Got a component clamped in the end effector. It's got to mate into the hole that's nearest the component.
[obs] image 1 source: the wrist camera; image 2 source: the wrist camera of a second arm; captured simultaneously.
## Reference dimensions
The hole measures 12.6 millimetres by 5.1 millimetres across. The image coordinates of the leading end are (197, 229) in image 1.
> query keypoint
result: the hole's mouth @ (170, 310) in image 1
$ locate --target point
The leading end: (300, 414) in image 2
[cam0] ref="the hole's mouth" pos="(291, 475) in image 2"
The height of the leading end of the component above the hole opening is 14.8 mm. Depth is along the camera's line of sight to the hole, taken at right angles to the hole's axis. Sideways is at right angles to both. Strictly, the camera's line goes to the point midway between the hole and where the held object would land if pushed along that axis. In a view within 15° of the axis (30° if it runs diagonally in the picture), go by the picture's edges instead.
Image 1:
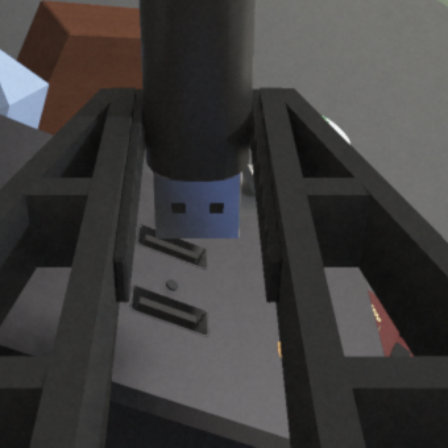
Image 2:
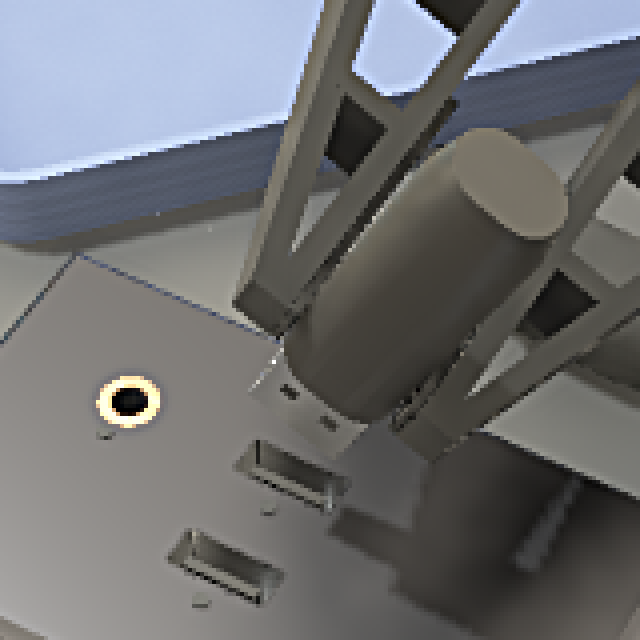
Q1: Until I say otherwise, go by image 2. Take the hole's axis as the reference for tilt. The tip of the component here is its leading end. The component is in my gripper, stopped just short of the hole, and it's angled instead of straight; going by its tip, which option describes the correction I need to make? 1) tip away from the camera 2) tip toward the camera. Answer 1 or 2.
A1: 2
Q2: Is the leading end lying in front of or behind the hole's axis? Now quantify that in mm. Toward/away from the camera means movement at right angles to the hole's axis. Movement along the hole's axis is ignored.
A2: In front, 2.9 mm
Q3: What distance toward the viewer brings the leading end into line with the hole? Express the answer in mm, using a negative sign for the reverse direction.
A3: -2.9
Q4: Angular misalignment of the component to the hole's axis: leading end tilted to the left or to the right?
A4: Left
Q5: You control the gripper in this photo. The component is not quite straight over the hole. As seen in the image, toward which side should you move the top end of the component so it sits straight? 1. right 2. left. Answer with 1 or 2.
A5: 2
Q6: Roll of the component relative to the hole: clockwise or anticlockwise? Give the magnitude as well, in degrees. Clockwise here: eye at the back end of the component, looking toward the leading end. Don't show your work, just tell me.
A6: Anticlockwise, 0.2 degrees
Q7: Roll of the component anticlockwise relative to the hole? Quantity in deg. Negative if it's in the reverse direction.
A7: 0.2
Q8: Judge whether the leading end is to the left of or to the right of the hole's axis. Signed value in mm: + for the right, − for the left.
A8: 1.3
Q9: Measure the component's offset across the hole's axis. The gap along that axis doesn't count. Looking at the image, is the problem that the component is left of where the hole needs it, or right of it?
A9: It's right of it.
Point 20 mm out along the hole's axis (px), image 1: (230, 218)
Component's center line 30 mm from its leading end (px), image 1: (197, 41)
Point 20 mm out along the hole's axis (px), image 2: (286, 363)
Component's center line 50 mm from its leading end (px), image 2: (503, 191)
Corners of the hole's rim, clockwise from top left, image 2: (256, 439), (349, 481), (327, 512), (233, 469)
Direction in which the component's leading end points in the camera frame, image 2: [-0.39, 0.28, 0.88]
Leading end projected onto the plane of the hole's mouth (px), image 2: (303, 494)
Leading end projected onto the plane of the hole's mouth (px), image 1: (155, 296)
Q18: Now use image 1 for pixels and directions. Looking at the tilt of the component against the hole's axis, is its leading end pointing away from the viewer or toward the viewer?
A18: Away
